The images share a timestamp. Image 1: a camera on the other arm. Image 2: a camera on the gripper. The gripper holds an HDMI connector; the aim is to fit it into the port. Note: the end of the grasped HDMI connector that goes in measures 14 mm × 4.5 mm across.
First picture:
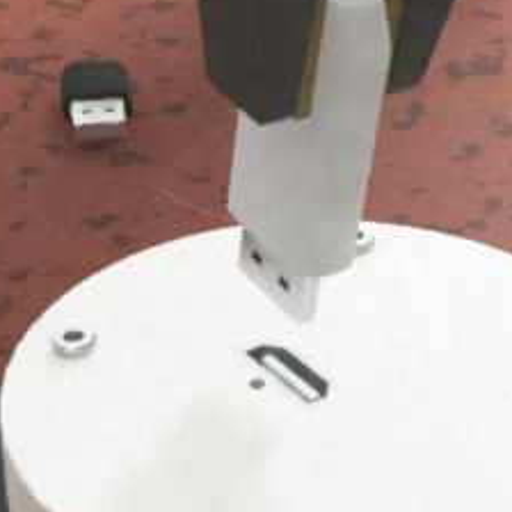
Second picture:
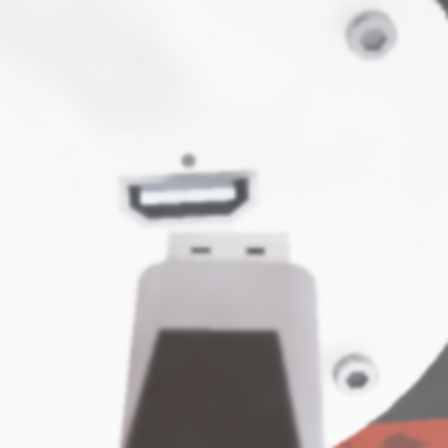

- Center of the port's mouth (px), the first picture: (290, 371)
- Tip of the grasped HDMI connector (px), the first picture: (280, 292)
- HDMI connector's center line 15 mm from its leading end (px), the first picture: (294, 196)
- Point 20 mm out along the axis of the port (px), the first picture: (291, 239)
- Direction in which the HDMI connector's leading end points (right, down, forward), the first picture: [-0.11, 0.85, 0.52]
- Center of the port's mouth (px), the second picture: (189, 199)
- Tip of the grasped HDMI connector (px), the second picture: (228, 246)
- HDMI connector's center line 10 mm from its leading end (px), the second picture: (227, 296)
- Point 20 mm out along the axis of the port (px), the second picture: (205, 287)
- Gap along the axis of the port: 9.9 mm
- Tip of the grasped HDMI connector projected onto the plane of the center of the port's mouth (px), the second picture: (219, 204)
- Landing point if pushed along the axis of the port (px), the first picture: (280, 356)
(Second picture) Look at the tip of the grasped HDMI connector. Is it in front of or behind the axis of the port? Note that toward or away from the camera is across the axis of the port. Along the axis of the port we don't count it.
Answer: Behind
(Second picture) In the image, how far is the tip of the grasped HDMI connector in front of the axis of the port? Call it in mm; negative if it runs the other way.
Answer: -1.5
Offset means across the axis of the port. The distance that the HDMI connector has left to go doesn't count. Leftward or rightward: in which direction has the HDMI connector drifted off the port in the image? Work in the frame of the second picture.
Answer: Rightward
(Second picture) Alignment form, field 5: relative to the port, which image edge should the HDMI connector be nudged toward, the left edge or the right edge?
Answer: Left edge
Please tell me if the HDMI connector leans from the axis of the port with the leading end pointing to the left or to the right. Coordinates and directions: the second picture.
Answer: Right
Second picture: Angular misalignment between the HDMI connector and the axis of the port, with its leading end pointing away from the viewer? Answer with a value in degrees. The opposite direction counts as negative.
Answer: -2
